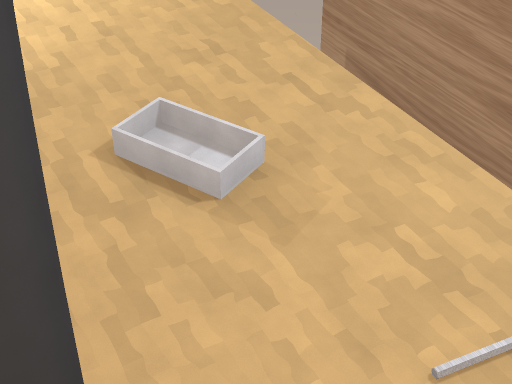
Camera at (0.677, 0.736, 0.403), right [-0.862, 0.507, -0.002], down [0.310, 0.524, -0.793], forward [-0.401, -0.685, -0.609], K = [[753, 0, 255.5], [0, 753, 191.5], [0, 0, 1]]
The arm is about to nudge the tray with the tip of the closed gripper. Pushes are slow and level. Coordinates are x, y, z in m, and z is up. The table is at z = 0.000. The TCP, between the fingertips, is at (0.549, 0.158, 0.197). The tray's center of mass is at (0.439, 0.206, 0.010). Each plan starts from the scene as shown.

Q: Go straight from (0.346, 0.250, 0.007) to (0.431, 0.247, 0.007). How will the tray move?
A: It slides, and turns clockwise by about 35° (seen from above).

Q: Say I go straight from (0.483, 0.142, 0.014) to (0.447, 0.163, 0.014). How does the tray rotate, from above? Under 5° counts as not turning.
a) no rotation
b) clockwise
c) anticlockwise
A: b

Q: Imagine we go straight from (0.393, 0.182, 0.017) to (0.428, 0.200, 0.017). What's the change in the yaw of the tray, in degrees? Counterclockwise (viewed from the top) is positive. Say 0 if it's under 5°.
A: 0

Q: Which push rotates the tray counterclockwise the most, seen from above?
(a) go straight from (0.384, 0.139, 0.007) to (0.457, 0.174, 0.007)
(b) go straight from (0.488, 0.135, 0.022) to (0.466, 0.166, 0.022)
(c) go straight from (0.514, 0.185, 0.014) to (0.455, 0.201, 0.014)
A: (a)

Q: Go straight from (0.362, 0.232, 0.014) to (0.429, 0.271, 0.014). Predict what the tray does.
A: It slides, and turns clockwise by about 40° (seen from above).

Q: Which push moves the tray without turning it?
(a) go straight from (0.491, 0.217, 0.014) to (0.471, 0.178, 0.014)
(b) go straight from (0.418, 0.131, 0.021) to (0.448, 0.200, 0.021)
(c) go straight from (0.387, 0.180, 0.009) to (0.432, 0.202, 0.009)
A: (c)

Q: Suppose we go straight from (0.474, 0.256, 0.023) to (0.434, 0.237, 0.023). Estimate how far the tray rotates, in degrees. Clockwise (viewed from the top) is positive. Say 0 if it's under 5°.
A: -22

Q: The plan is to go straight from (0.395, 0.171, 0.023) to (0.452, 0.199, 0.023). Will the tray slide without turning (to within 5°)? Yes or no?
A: No

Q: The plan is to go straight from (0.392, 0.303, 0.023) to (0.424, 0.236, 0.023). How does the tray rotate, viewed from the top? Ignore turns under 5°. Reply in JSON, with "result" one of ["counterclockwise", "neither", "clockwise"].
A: {"result": "neither"}
